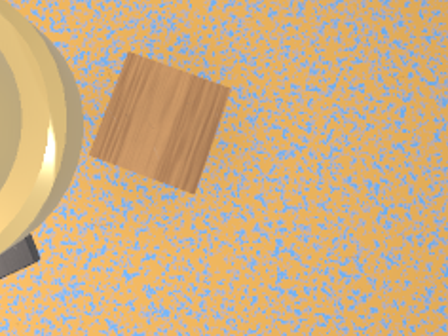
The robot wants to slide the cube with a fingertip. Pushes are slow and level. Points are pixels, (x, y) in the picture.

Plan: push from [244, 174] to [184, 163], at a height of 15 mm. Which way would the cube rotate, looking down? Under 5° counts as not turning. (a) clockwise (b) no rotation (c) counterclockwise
a
